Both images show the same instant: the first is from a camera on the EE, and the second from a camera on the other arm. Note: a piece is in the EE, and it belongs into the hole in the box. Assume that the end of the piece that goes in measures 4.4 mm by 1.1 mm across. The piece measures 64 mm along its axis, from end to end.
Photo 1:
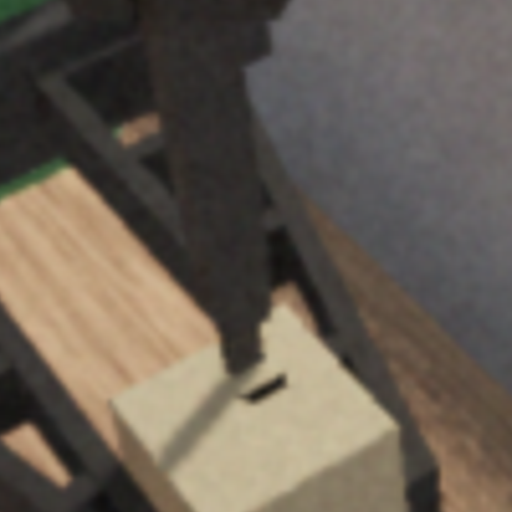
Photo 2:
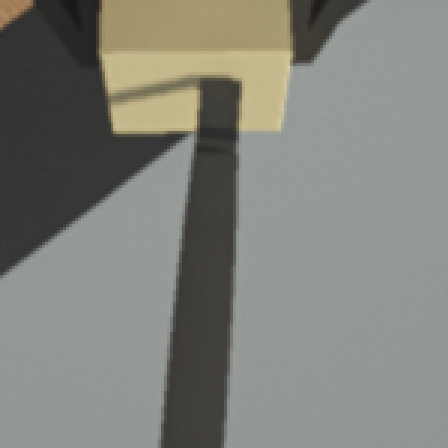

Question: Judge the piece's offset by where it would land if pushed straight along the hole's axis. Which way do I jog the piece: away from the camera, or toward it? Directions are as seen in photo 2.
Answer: away

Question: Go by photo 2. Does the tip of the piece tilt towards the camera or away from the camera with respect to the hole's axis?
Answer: towards

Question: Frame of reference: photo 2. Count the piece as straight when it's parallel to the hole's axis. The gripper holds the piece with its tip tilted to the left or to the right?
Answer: The tip is tilted to the right.

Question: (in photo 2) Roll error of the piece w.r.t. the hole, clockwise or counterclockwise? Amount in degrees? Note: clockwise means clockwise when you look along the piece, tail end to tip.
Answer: Unclear from this view: probably between 25° clockwise and 5° counterclockwise. A closer look or another angle would help.
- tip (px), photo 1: (247, 364)
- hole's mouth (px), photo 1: (265, 390)
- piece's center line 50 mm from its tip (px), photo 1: (189, 28)
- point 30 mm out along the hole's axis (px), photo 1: (226, 145)
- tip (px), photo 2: (221, 78)
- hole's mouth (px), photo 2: (220, 90)
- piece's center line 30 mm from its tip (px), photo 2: (197, 377)
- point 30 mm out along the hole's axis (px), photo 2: (227, 374)
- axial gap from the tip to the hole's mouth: 0.4 mm
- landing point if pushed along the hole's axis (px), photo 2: (221, 75)
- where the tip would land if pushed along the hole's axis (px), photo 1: (247, 367)

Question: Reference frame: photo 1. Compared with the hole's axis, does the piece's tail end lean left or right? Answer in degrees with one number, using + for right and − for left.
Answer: 0
